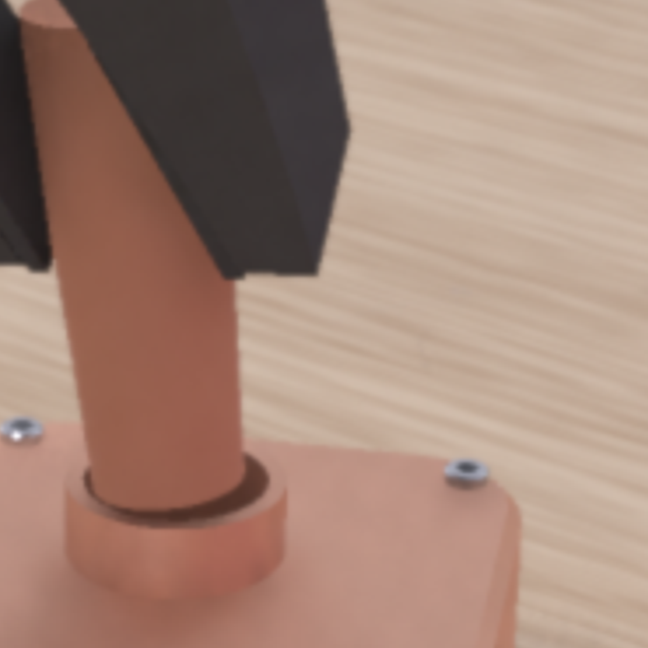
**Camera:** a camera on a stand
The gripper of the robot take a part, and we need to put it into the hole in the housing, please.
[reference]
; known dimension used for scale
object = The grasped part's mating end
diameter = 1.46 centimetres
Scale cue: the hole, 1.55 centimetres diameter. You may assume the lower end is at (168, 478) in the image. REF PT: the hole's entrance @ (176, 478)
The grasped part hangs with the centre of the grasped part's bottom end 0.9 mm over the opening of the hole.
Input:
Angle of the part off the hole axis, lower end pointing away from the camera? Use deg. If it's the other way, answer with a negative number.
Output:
-3

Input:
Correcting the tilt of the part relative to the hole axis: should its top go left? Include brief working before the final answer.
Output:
Lower end at (168, 478)
30 mm back along its center line: (131, 132)
If it were straight, that would be at (173, 137)
The difference has a component of 42.3 px left
At about 12.64 px/mm, that's 42.3 / 12.64 = 3.3 mm
Its top leans asin(3.3 / 30) = 6° that way, so its lower end points right
=> No

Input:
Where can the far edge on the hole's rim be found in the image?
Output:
(176, 438)

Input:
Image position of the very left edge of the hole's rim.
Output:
(83, 477)

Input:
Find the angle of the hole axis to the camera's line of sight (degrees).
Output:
64°

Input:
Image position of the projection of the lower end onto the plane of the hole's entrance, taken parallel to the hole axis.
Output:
(168, 488)
